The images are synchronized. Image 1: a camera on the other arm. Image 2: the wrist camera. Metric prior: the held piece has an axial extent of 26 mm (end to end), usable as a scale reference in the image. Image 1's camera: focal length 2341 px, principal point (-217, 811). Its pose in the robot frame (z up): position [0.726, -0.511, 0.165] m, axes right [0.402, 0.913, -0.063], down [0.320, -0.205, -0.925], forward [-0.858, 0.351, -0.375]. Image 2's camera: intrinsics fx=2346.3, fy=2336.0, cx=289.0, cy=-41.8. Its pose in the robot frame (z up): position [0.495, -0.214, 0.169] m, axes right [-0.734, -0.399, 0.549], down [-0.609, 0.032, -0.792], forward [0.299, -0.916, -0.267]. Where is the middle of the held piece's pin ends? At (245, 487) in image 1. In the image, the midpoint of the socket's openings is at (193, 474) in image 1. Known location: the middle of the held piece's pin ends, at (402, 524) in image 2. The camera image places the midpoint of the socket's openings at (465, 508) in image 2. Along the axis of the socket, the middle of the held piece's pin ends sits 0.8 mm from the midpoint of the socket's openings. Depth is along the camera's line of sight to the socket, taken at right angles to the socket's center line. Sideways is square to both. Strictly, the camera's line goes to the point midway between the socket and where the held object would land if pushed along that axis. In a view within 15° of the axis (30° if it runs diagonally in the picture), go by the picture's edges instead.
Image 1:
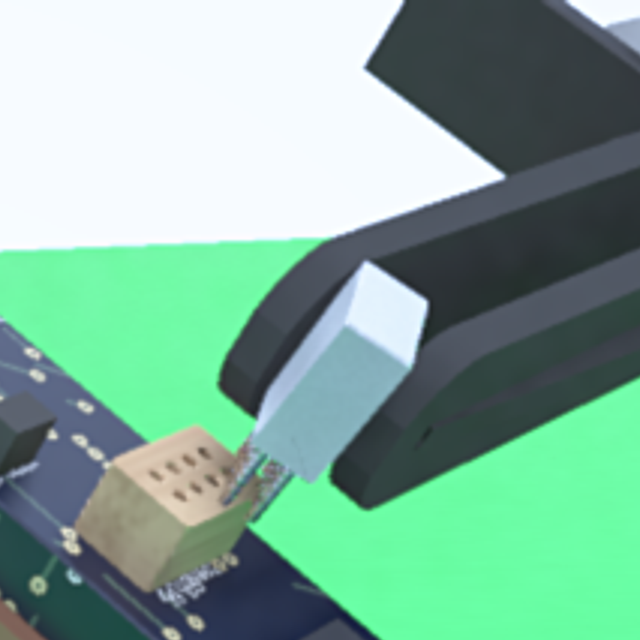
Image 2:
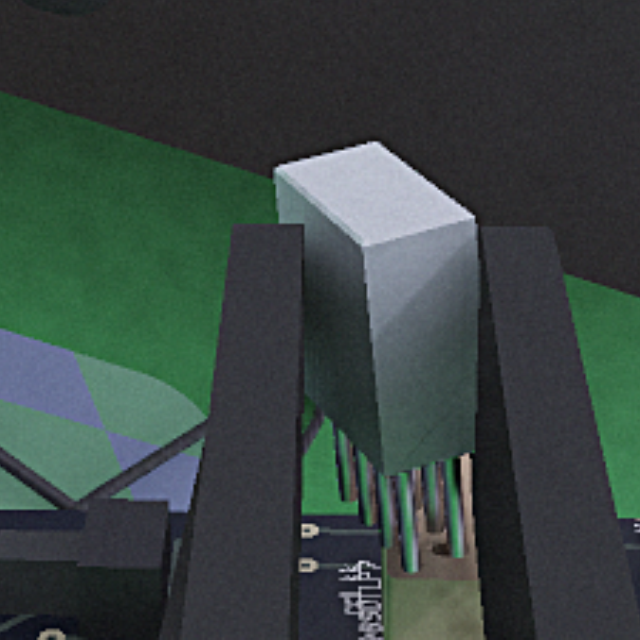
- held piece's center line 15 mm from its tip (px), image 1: (326, 388)
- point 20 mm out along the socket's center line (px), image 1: (286, 327)
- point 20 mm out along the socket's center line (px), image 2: (472, 254)
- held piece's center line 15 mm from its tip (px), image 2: (384, 333)
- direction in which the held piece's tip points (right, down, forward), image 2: [0.10, 0.95, 0.31]
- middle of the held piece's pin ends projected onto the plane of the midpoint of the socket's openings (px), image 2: (401, 534)
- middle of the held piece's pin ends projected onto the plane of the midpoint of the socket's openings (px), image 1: (241, 492)

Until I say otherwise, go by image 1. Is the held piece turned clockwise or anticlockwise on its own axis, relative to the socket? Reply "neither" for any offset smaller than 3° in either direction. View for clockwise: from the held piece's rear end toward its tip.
anticlockwise

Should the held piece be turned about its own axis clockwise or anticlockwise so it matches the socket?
clockwise

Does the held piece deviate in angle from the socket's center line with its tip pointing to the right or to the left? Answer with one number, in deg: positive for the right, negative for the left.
-6

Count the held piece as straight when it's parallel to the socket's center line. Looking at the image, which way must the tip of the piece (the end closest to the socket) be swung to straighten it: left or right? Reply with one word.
right

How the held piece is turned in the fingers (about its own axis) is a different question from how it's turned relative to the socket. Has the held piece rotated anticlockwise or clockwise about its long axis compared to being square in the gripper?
anticlockwise

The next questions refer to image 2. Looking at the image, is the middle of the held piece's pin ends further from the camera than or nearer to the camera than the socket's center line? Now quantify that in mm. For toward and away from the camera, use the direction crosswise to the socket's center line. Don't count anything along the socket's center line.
nearer, 3.9 mm

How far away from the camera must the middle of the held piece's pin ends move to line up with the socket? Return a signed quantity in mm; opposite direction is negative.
+3.9
